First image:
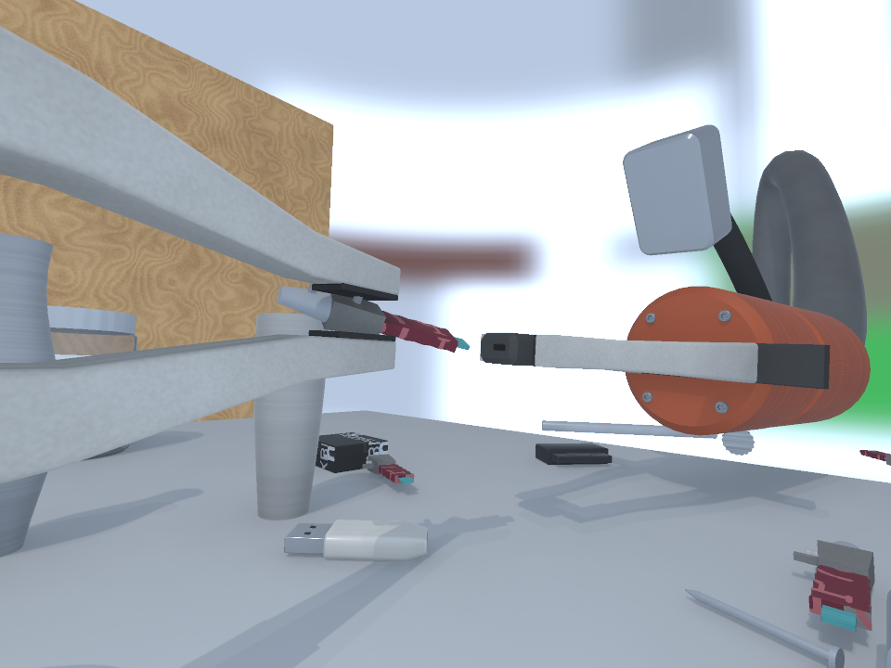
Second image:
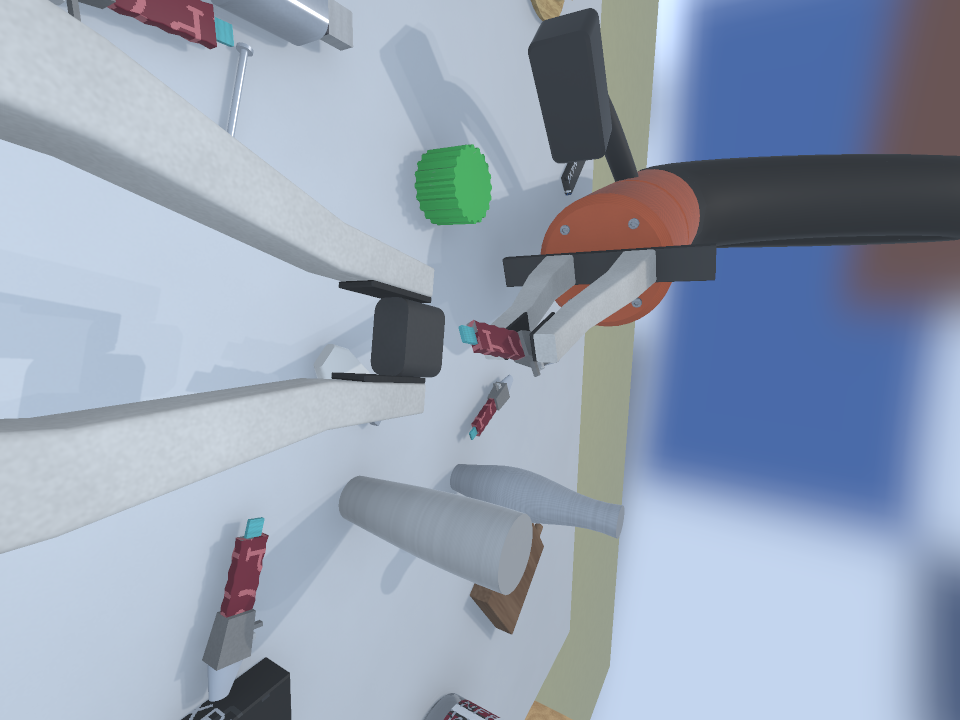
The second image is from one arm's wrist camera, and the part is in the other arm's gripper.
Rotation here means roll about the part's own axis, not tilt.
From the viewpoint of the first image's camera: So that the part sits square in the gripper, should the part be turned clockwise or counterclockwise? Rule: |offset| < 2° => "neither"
counterclockwise
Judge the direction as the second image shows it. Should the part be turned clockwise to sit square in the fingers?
yes
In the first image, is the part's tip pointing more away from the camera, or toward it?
away
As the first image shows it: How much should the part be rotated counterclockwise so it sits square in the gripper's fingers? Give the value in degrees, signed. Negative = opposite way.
25
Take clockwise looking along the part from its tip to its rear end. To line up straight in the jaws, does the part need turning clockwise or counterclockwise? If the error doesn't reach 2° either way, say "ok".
clockwise
